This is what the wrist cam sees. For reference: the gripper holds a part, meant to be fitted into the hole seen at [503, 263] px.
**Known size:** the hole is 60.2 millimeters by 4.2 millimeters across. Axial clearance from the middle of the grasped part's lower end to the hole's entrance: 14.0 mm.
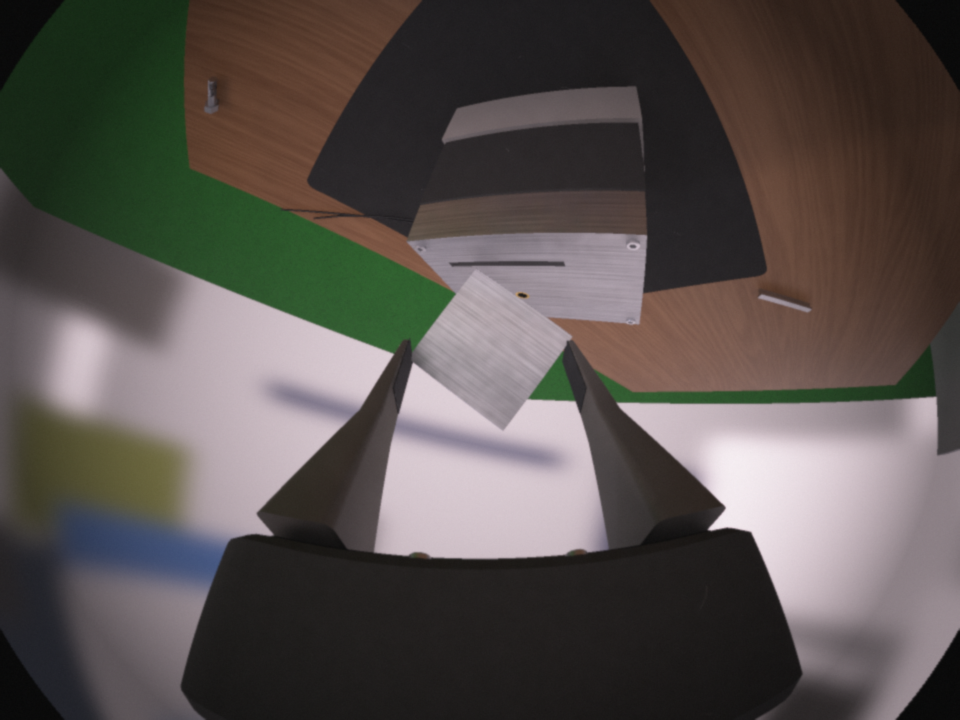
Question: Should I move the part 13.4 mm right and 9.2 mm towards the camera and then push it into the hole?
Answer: No. That move goes the wrong way. Swing the part's tail end 24.7 degrees right and 10.5 degrees towards the camera, pivoting on its leading end. Roll it 21.8 degrees counterclockwise, as seen from its tail end. Shift the part 13.4 mm left and 9.2 mm towards the camera. Then guide it straight in.

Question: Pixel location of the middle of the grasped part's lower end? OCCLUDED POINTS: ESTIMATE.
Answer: [523, 301]

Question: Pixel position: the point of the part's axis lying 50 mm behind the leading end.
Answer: [463, 383]

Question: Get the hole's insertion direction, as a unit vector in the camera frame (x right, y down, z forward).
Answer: [0.21, -0.95, 0.23]

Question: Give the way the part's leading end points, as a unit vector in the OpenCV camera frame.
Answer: [0.60, -0.80, 0.03]

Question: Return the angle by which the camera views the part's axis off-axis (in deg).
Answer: 76.3 degrees

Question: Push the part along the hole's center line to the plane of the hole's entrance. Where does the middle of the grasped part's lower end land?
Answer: [528, 277]

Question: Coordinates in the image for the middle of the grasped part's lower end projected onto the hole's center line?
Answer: [498, 288]
